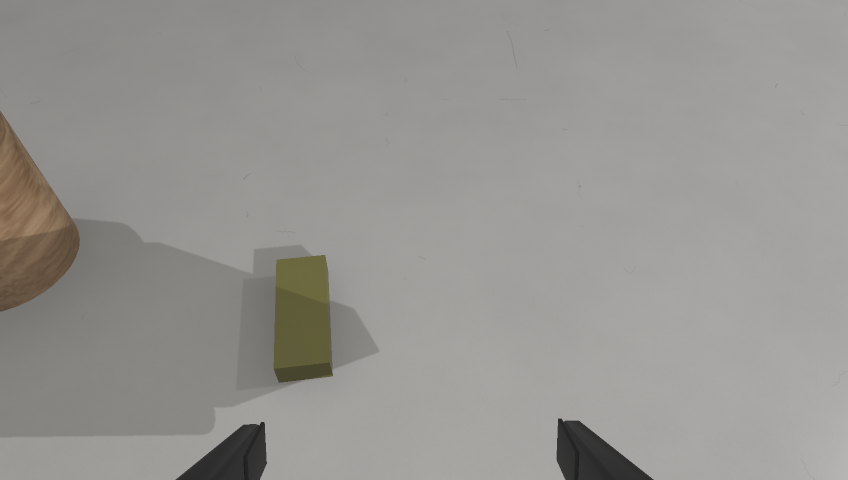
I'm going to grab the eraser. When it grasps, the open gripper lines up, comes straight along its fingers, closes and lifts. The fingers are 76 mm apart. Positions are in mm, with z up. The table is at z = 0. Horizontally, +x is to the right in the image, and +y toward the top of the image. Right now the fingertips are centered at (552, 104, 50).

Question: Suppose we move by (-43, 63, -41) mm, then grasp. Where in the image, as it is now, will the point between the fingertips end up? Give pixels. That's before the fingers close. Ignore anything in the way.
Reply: (301, 318)

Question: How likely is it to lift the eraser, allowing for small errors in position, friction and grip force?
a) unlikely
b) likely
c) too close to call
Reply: b
